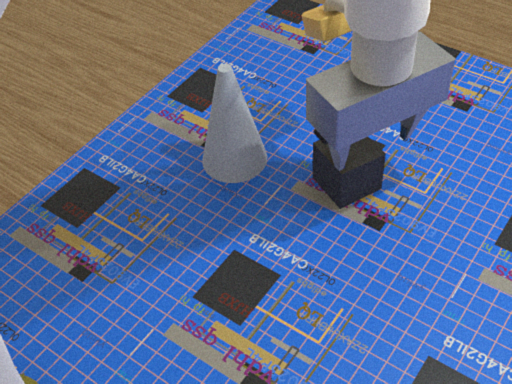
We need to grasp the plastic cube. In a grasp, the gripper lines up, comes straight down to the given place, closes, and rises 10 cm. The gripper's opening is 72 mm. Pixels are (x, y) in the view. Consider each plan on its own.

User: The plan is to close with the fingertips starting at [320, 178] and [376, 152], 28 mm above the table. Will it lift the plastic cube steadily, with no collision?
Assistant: Yes

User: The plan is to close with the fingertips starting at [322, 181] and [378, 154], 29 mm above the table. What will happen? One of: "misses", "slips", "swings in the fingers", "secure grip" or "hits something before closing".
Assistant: secure grip

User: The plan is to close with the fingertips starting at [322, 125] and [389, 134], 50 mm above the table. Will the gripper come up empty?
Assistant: Yes

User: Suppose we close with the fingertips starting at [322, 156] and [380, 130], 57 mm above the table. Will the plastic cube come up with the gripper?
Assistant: No

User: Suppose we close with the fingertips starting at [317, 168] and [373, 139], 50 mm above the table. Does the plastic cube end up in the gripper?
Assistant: Yes.

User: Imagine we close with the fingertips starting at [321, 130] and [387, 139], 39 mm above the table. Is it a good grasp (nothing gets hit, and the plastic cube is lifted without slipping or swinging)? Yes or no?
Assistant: No

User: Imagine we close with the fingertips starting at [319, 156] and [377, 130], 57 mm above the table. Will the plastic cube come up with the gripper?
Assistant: No

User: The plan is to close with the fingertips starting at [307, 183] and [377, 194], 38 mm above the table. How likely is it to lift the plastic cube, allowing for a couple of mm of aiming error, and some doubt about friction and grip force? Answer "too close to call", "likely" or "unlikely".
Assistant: unlikely

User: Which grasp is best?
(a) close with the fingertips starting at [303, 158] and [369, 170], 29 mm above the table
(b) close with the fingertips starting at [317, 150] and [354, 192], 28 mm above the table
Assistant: (b)

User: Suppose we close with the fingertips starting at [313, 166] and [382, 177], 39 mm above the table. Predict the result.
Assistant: It slips out as the fingers close.

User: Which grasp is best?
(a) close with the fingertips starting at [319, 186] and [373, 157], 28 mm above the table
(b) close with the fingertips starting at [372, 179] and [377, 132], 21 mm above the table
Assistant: (a)
